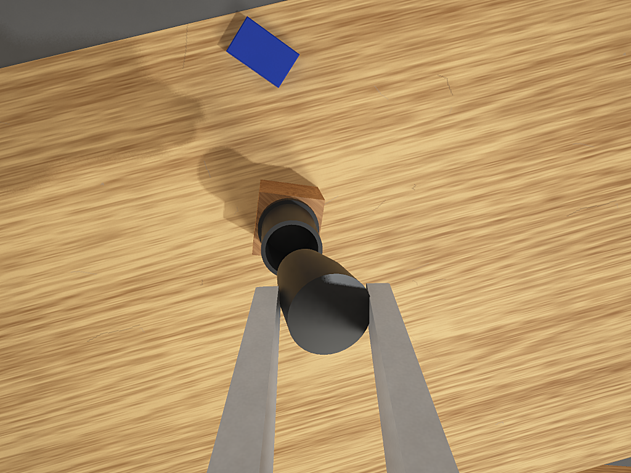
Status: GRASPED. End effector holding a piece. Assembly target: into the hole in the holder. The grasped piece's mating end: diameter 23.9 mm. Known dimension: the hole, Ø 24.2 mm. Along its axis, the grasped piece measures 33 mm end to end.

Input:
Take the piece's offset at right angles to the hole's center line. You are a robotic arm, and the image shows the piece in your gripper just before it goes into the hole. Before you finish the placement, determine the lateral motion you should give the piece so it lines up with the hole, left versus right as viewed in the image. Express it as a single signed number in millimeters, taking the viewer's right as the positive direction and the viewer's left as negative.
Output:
-3 mm

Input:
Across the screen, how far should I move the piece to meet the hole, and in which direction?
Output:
3 mm to the left

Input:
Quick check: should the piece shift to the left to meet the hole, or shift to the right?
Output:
It should shift to the left.

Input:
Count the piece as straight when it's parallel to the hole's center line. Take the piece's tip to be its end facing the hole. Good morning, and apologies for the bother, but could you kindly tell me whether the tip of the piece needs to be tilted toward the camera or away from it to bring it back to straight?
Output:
Away

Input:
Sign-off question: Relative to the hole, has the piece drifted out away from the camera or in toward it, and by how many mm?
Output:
In toward the camera, 7 mm

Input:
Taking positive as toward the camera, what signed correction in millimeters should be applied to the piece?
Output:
-7 mm

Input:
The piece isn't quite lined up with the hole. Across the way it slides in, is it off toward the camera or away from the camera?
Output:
toward

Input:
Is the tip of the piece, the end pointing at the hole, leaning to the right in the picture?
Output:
No

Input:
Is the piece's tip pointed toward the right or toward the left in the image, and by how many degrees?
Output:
Toward the left, 10°

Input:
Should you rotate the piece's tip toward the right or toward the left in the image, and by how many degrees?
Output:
Toward the right, 10°
